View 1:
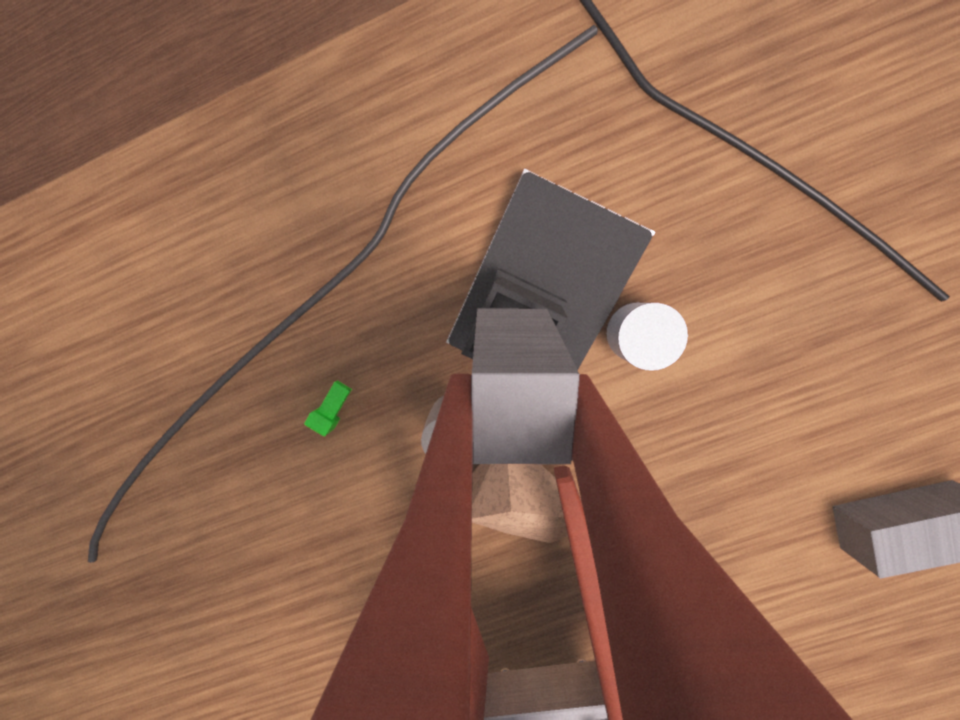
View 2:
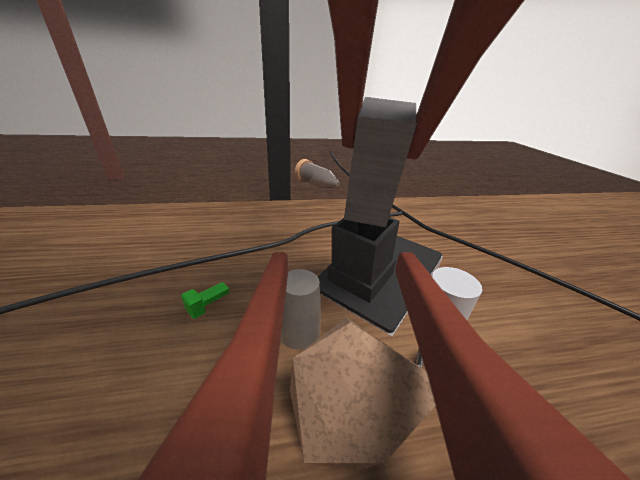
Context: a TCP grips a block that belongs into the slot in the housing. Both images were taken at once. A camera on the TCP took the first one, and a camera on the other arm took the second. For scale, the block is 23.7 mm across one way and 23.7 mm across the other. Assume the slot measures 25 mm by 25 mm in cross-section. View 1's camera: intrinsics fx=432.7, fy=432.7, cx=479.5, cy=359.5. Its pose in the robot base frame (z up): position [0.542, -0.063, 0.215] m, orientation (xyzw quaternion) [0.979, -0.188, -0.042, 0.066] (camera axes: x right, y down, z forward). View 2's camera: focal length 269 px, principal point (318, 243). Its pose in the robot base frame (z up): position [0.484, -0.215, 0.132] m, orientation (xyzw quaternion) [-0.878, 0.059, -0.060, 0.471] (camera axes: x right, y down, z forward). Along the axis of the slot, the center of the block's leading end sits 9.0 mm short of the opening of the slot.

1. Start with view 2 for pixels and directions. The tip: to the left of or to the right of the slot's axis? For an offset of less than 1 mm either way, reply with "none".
none

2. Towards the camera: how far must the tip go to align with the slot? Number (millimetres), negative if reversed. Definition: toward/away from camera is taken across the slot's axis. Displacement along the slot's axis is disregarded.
0.2

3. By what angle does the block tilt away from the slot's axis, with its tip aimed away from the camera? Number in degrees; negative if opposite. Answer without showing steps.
6.6

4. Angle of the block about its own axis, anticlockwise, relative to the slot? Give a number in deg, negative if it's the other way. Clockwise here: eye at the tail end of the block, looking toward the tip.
24.6

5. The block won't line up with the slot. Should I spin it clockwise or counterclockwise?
Spin it 24.6° clockwise.
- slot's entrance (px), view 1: (512, 336)
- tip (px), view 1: (511, 341)
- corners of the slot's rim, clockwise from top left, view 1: (497, 291), (558, 321), (528, 379), (469, 351)
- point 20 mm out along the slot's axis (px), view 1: (510, 349)
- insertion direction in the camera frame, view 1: [0.11, -0.26, 0.96]
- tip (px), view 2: (366, 210)
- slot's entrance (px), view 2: (366, 223)
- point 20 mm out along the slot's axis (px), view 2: (369, 194)
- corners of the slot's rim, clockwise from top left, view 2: (337, 226), (359, 208), (394, 220), (374, 241)
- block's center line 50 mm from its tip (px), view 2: (385, 125)
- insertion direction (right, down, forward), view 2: [0.03, 0.78, 0.63]
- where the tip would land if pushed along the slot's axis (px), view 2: (365, 223)
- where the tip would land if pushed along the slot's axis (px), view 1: (512, 336)
